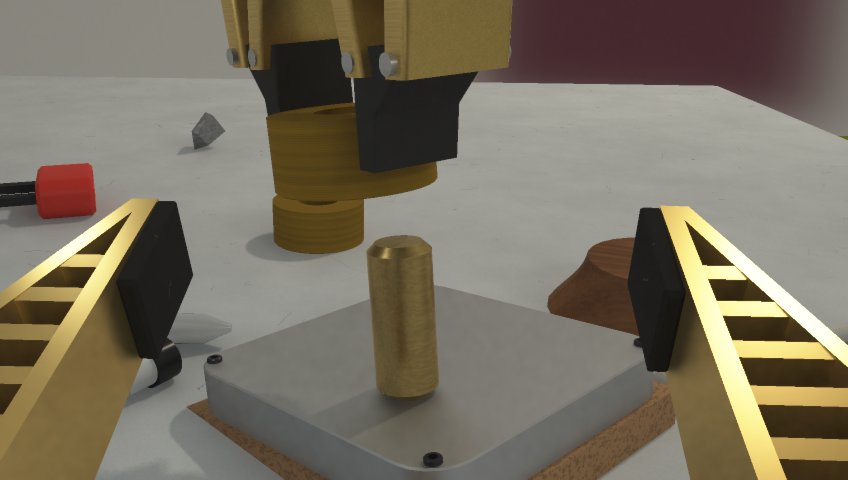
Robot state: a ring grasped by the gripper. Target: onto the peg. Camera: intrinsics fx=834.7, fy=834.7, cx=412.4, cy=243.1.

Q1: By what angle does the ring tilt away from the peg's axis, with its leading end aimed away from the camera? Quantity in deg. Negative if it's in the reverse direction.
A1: -0.3
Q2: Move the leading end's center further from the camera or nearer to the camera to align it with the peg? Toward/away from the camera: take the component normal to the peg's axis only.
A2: Nearer
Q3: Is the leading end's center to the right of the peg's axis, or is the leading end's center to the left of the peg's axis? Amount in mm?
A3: Left, 9.0 mm
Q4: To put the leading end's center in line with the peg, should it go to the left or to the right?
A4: Right
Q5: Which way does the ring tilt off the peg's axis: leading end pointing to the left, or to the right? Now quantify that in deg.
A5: Right, 1.2°
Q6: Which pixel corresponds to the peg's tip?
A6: (398,241)
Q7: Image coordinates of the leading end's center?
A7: (356,183)
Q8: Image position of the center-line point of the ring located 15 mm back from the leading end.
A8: (350,122)
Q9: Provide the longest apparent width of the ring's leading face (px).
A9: 162 px
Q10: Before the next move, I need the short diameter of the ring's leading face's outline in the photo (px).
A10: 29 px
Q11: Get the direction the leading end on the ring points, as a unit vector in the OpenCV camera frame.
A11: [0.08, 0.96, 0.25]
